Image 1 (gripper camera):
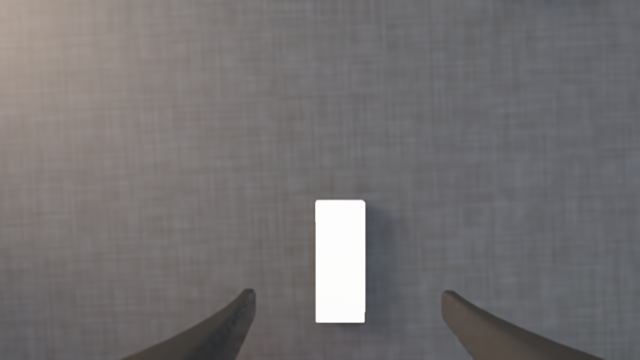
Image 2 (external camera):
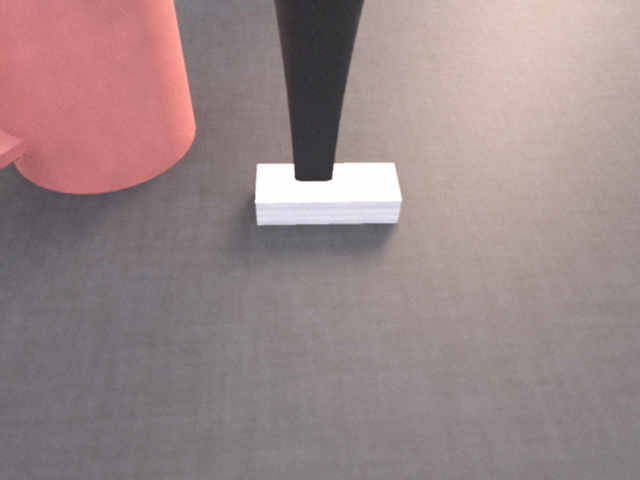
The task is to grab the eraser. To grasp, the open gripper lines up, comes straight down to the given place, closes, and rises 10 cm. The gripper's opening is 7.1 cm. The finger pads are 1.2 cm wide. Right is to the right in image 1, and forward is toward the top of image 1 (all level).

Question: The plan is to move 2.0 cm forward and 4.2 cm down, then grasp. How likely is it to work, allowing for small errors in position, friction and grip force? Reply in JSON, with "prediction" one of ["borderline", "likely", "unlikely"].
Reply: {"prediction": "likely"}
